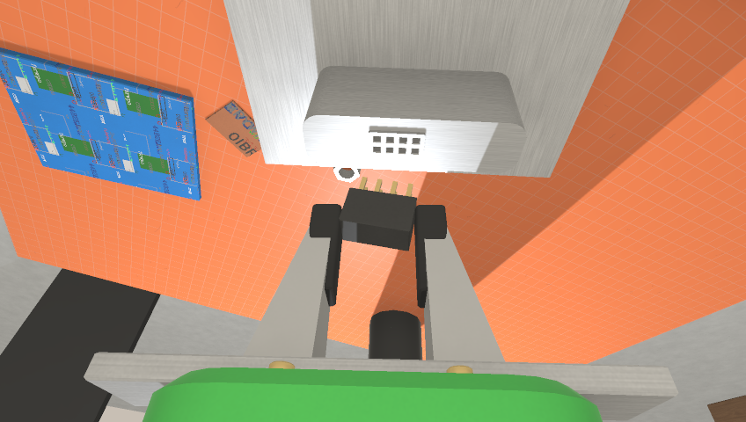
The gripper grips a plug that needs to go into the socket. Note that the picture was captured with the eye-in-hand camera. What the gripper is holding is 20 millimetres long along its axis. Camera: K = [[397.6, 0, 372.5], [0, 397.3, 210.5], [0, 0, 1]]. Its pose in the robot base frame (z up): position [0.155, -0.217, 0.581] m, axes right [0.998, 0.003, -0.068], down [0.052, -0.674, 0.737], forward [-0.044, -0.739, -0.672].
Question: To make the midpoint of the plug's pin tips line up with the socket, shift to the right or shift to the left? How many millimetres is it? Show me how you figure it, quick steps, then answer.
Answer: Leading end at (387, 186), socket at (396, 145)
Gap along the axis ≈ 30.1 mm
Pushed straight in, it lands at (391, 132)
Its miss has a component of 5.9 px to the left
Scale that way ≈ 2.58 px/mm
Offset = 5.9 / 2.58 = 2.3 mm
=> right, 2.3 mm
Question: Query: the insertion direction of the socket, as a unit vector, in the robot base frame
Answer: [0.00, 0.00, -1.00]
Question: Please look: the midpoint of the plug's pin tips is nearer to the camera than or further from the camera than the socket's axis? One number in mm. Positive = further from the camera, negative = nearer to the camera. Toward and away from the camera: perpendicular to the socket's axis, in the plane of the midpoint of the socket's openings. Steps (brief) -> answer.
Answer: Leading end at (387, 186), socket at (396, 145)
Gap along the axis ≈ 30.1 mm
Pushed straight in, it lands at (391, 132)
Its miss has a component of 13.1 px nearer to the camera
Scale that way ≈ 2.08 px/mm
Offset = 13.1 / 2.08 = 6.3 mm
=> -6.3
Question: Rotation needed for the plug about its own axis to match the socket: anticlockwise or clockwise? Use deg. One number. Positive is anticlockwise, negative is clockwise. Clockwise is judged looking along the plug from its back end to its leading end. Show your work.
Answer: Across its leading end, its midline runs from (363, 183) to (412, 190)
Matched to the socket, that would run from (363, 182) to (412, 191)
So it's rolled about 1° anticlockwise
=> -1
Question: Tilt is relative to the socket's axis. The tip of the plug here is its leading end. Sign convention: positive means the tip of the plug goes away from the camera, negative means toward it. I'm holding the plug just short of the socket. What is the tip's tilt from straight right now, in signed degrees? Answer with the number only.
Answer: -5
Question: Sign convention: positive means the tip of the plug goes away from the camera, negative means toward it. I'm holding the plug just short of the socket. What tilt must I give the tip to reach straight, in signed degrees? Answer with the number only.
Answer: 5
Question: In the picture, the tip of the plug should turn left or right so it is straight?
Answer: left
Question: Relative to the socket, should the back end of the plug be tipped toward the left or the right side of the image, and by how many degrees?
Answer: Toward the right side, 9 degrees
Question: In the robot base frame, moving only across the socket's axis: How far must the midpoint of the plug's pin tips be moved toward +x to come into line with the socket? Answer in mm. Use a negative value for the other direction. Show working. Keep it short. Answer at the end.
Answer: Move to the right ≈ 2.3 mm, along [1.00, 0.00, 0.00]
Move further from the camera ≈ 6.3 mm, along [0.00, -1.00, 0.00]
x: 2.3 × 1.0 + 6.3 × 0.0 = 2.3 mm
=> 2.3
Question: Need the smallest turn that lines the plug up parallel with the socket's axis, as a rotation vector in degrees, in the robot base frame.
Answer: [-5, 9, 0]
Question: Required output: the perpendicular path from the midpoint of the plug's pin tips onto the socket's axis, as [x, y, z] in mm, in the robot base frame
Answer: [2.3, -6.3, 0.0]
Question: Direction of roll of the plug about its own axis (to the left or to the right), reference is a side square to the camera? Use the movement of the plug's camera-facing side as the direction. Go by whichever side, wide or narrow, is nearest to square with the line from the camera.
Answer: left
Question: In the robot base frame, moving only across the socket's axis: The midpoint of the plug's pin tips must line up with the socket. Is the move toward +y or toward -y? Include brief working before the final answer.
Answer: Move to the right ≈ 2.3 mm, along [1.00, 0.00, 0.00]
Move further from the camera ≈ 6.3 mm, along [0.00, -1.00, 0.00]
y: 2.3 × 0.0 + 6.3 × -1.0 = -6.3 mm
=> -y
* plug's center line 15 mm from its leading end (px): (378, 222)
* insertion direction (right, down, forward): [0.07, -0.74, 0.67]
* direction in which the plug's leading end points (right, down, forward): [0.22, -0.77, 0.59]
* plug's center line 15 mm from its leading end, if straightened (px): (385, 220)
